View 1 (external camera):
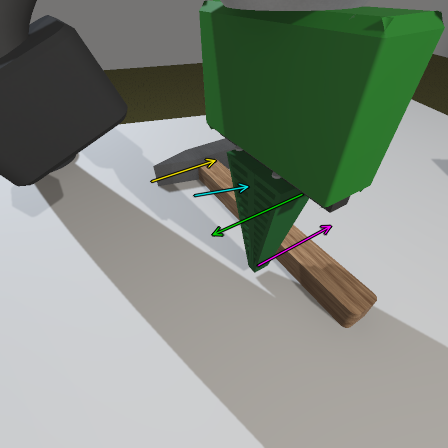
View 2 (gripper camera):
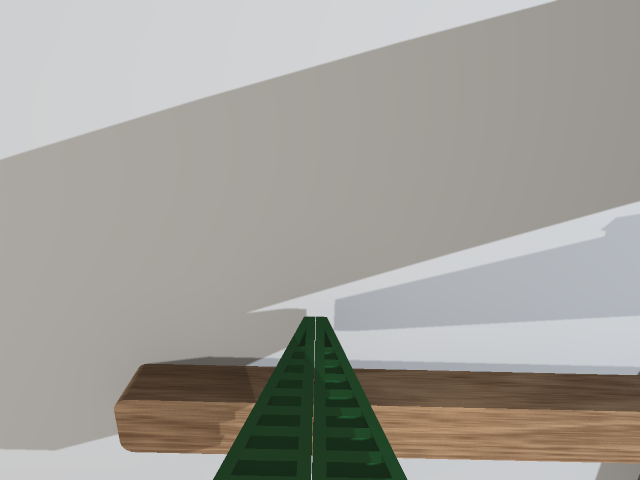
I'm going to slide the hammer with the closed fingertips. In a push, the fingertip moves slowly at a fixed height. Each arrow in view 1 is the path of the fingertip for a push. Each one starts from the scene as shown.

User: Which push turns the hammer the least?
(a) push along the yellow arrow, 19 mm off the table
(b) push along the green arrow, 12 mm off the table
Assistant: (a)

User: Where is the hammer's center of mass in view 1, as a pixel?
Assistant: [210, 166]
